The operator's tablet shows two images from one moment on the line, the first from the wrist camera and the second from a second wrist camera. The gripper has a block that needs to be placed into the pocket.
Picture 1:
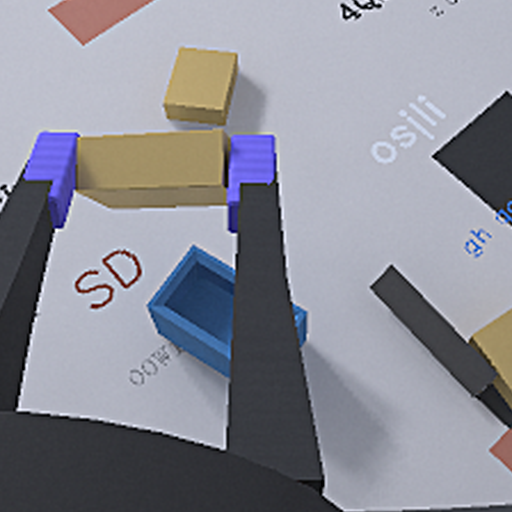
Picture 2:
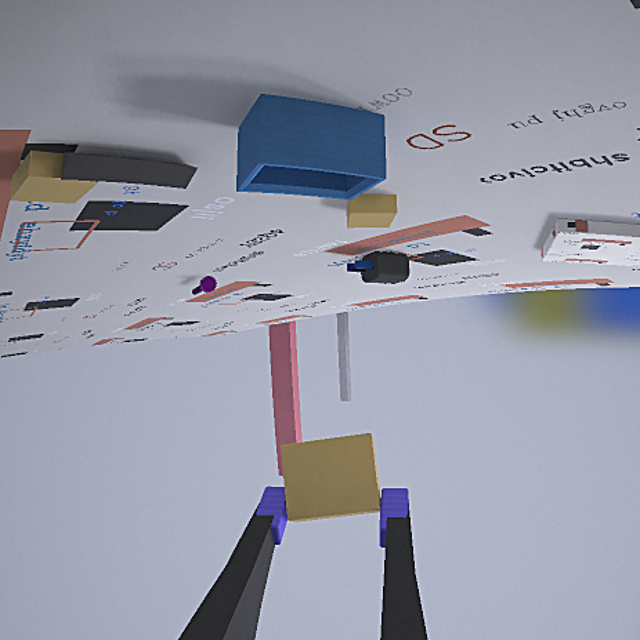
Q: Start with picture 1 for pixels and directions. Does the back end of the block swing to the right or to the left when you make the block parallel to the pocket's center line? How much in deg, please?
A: right, 10°

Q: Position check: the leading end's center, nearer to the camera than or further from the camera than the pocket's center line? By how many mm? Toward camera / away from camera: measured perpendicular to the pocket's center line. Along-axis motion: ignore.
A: nearer, 5.2 mm

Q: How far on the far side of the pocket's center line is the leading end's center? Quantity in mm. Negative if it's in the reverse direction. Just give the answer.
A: -5.2

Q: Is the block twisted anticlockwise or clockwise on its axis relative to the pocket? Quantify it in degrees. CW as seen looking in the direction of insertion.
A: anticlockwise, 33°

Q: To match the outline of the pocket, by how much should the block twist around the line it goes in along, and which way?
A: Clockwise, 33°.

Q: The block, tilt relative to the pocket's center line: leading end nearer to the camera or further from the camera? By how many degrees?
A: further, 19°

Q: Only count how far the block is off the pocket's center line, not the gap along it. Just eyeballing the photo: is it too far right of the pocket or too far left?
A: It's too far left.

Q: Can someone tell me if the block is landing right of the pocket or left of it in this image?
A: It's landing left of it.
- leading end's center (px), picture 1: [176, 182]
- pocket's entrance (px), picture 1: [226, 309]
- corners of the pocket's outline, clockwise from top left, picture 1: [195, 258], [291, 315], [258, 362], [162, 302]
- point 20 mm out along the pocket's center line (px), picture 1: [220, 282]
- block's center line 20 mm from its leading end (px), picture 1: [151, 163]
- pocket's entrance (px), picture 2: [310, 183]
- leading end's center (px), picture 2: [328, 442]
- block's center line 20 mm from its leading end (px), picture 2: [334, 506]
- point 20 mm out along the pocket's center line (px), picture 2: [310, 240]
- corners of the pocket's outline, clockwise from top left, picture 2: [266, 168], [371, 180], [346, 196], [249, 188]
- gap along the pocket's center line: 84.5 mm
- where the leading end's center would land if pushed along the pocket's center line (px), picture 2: [318, 175]
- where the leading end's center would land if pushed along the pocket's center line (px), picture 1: [212, 328]
